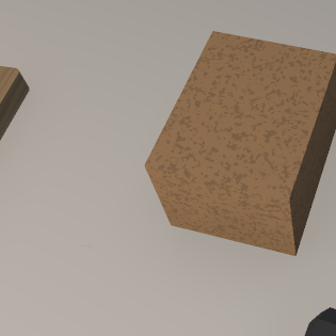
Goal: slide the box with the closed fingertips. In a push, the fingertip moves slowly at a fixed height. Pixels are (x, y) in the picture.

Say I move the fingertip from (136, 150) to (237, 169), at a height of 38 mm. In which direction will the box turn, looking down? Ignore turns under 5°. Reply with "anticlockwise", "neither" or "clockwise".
anticlockwise
